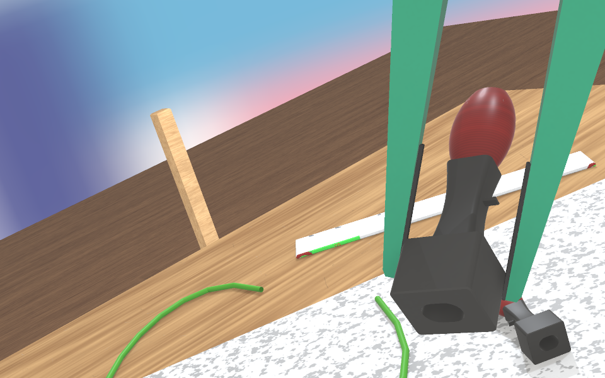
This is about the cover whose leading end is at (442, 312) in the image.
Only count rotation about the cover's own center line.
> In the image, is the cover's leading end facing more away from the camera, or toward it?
toward

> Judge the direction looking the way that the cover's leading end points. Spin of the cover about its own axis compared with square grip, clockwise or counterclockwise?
clockwise

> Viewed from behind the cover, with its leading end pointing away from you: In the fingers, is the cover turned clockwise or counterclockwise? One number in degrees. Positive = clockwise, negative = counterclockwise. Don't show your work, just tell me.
27.6

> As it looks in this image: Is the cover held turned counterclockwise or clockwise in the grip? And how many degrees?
counterclockwise, 27.6°
